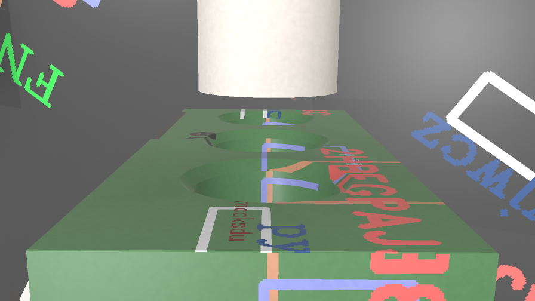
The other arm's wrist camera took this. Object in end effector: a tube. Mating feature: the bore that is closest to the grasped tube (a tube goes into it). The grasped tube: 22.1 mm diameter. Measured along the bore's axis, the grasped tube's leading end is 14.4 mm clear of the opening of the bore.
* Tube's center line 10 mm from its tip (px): (268, 26)
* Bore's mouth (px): (266, 177)
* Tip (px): (267, 90)
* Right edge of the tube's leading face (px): (336, 90)
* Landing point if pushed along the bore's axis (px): (267, 177)

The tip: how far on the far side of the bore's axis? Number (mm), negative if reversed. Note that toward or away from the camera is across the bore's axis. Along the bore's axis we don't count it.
0.2
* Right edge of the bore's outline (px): (340, 177)
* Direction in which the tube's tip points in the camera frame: [-0.01, 0.98, 0.20]
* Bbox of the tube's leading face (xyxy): [198, 84, 336, 97]
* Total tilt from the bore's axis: 0°
